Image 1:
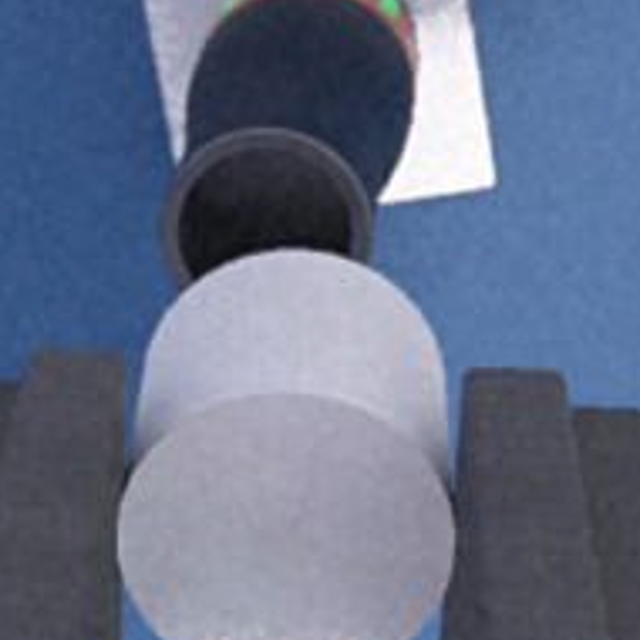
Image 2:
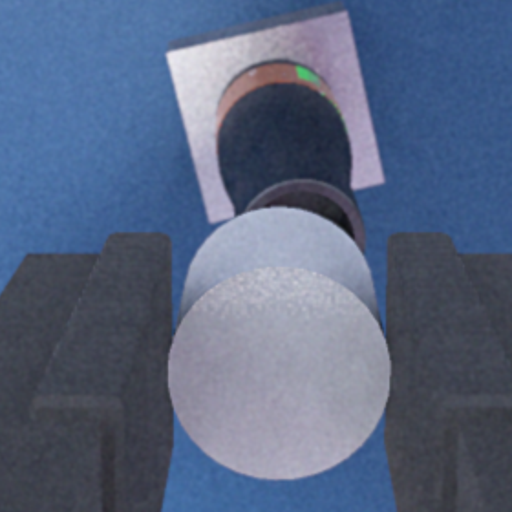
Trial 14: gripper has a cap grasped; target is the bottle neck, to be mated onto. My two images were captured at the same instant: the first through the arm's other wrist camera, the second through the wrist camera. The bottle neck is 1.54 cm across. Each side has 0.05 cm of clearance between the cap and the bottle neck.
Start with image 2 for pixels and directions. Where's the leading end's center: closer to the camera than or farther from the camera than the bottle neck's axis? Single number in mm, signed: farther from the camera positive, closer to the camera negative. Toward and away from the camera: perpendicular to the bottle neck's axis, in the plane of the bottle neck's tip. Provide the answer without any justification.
-3
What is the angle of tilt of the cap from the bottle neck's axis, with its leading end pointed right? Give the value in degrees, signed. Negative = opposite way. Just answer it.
+2
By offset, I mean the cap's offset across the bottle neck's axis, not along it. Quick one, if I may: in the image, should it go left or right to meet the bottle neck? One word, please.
right
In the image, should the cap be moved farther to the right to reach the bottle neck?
Yes
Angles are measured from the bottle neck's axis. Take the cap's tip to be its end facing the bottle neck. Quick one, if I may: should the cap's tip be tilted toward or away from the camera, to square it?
Toward
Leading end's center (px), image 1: (292, 388)
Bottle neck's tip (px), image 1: (264, 234)
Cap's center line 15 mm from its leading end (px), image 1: (286, 498)
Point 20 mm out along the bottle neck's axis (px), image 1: (239, 324)
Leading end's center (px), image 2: (279, 299)
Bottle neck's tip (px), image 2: (301, 242)
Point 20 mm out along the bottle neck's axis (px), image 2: (314, 310)
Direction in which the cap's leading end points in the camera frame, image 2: [0.00, -0.16, 0.99]
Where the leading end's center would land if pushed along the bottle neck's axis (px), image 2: (268, 220)
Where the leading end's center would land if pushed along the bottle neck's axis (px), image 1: (316, 275)
